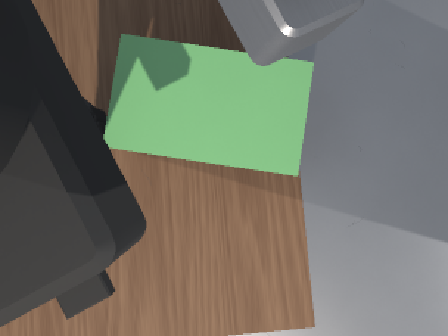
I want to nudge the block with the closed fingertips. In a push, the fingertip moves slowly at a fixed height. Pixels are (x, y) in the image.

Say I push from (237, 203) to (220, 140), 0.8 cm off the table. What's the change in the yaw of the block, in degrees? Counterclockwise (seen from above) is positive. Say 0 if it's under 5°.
0

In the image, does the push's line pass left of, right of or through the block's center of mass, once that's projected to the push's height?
Through it

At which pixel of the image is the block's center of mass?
(212, 110)

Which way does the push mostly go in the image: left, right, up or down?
up
